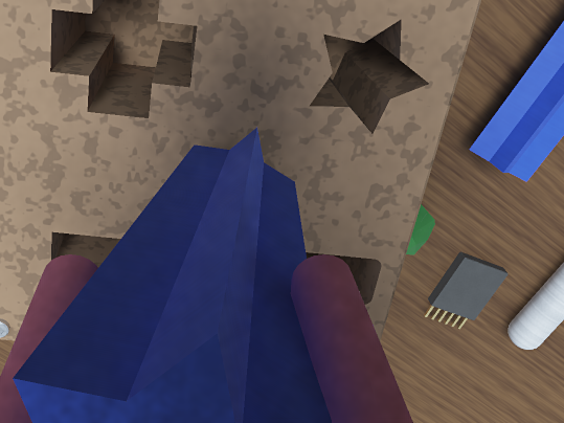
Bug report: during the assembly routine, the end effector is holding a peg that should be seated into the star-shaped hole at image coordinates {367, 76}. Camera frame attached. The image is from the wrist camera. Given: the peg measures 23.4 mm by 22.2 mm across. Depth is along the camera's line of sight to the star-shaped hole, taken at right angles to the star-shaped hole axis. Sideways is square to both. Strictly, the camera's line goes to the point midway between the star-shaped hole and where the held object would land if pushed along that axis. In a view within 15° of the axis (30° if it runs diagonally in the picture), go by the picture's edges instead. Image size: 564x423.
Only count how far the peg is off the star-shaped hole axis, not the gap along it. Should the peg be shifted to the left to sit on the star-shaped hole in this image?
No
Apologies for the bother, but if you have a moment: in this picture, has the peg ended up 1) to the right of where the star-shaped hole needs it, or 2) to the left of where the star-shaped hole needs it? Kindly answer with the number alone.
2
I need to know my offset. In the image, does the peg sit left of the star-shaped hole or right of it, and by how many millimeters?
Left of it, 34.6 mm
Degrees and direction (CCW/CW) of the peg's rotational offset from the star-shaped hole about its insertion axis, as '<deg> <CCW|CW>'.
7 CCW
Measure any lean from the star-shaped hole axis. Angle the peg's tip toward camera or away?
toward
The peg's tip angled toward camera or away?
away
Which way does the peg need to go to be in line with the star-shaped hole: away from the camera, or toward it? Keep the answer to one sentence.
It needs to go toward the camera.
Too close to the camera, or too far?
Too far.
